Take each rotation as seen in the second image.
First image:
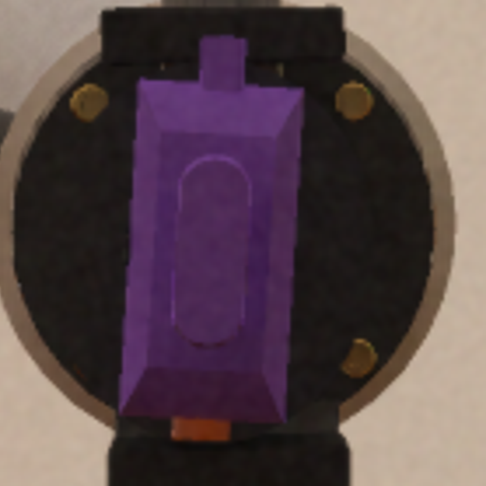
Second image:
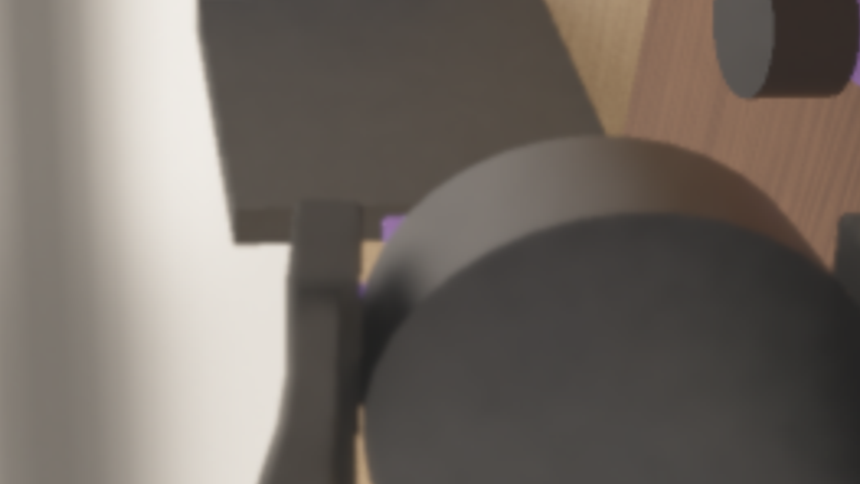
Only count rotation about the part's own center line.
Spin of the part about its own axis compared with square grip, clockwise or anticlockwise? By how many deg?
4° anticlockwise

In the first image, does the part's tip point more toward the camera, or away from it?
toward
